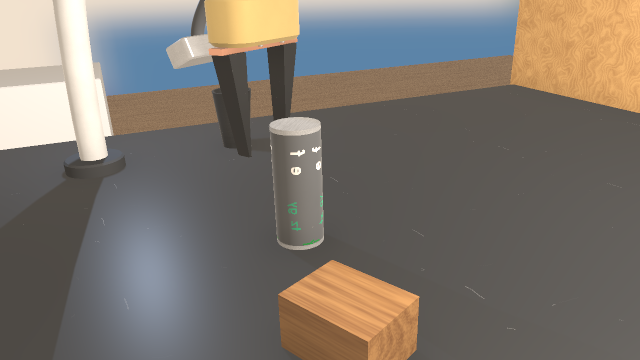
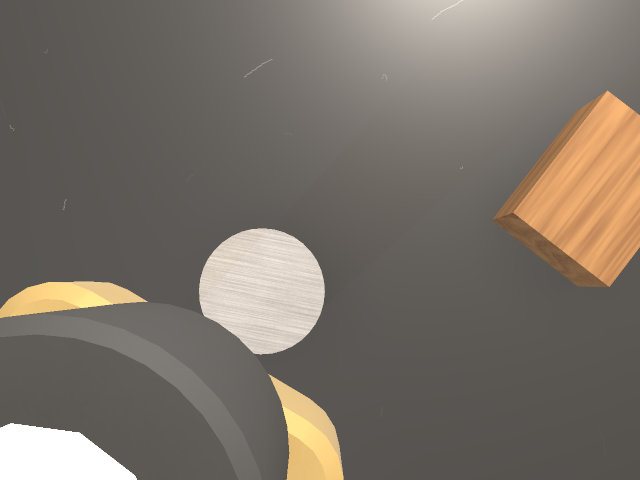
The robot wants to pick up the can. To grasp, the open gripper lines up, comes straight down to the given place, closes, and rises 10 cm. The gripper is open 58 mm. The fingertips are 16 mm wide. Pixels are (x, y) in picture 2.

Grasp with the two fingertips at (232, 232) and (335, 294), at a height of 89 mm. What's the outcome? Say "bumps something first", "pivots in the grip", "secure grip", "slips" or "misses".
secure grip
